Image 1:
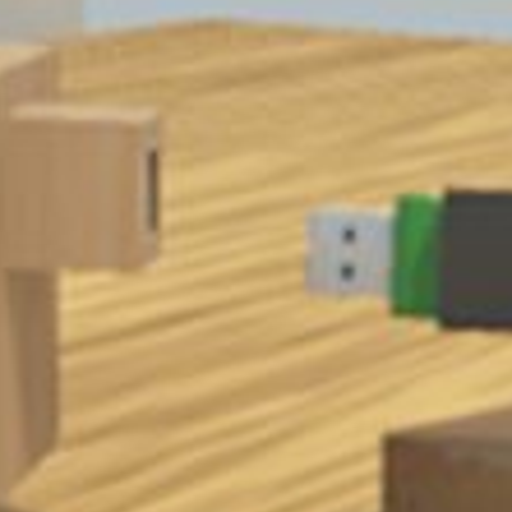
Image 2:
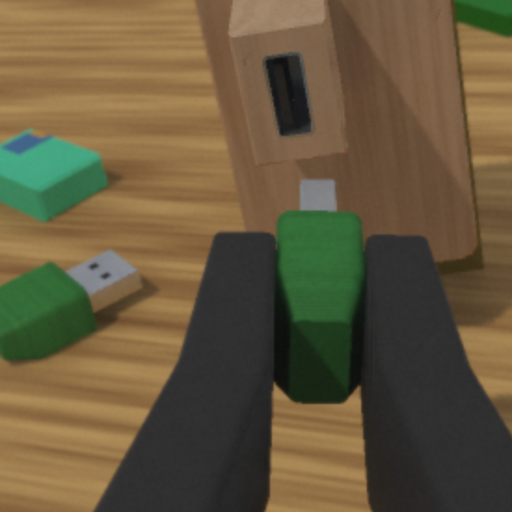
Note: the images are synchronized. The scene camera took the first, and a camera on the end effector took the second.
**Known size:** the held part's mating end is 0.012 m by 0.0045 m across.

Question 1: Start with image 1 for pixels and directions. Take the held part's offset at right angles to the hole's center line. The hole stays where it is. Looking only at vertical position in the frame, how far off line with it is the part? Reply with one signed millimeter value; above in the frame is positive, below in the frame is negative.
-7.4 mm
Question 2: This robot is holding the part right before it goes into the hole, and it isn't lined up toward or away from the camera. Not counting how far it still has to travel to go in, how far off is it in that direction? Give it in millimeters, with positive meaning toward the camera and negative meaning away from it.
-3.8 mm
